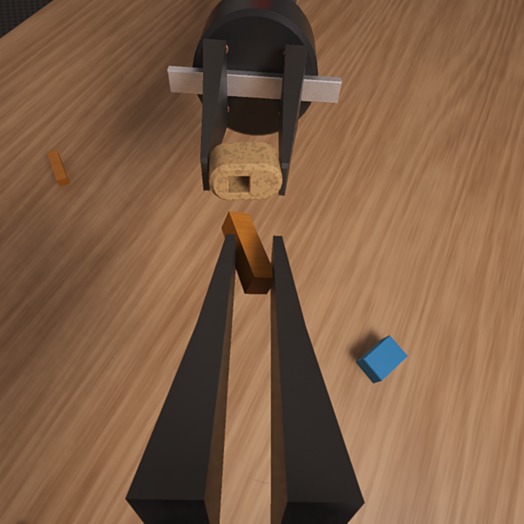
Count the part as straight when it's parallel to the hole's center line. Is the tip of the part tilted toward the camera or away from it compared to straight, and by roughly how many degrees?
Away from the camera, 2°
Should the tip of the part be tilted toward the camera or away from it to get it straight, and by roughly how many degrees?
Toward the camera, 2°
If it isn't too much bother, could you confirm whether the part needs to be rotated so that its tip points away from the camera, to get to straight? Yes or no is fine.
No
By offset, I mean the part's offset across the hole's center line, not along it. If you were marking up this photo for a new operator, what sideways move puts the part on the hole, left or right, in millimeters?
Right, 3 mm
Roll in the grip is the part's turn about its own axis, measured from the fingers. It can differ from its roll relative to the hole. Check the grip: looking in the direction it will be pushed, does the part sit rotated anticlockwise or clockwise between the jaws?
It sits rotated clockwise between the jaws.
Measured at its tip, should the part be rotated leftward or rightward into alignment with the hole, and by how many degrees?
Rightward, 12°
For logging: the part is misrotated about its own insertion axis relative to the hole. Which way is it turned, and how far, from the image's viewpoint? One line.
clockwise 22 degrees
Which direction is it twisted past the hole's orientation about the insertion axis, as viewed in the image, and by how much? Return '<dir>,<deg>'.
clockwise,22
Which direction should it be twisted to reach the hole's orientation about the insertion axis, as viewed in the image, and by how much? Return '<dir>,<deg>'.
counterclockwise,22
